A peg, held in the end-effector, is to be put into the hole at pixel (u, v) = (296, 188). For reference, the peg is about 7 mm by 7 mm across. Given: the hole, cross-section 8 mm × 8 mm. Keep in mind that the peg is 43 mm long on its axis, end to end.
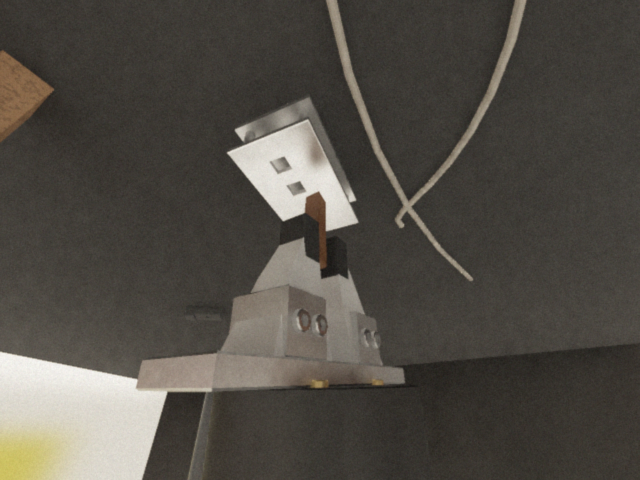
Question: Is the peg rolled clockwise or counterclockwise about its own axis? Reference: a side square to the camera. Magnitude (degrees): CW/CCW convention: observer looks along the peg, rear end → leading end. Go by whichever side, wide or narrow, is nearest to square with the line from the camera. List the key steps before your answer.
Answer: Across its leading end, its midline runs from (309, 202) to (322, 196)
Square to the camera, that would run from (308, 199) to (323, 199)
So it's rolled about 32° counterclockwise
=> Counterclockwise, 32°

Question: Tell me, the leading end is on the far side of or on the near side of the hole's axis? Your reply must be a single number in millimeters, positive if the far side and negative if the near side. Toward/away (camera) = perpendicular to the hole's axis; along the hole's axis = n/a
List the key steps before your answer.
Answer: Leading end at (316, 199), hole at (296, 188)
Gap along the axis ≈ 12.5 mm
Pushed straight in, it lands at (316, 181)
Its miss has a component of 8.3 px to the near side
Scale that way ≈ 1.49 px/mm
Offset = 8.3 / 1.49 = 5.6 mm
=> -5.6

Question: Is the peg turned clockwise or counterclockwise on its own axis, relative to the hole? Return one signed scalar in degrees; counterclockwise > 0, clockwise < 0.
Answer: 6

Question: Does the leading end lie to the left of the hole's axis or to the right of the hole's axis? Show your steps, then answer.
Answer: Leading end at (316, 199), hole at (296, 188)
Gap along the axis ≈ 12.5 mm
Pushed straight in, it lands at (316, 181)
Its miss has a component of 19.5 px right
Scale that way ≈ 1.98 px/mm
Offset = 19.5 / 1.98 = 9.8 mm
=> Right

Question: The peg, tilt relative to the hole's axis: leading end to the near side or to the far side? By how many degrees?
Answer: Far side, 13°

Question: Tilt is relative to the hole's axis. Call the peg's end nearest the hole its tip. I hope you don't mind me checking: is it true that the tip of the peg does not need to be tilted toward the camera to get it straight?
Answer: No

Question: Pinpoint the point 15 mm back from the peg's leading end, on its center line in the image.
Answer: (315, 218)

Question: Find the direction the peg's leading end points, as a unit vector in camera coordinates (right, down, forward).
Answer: [0.01, -0.65, 0.76]

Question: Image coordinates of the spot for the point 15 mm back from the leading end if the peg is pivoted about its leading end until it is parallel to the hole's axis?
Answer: (315, 223)
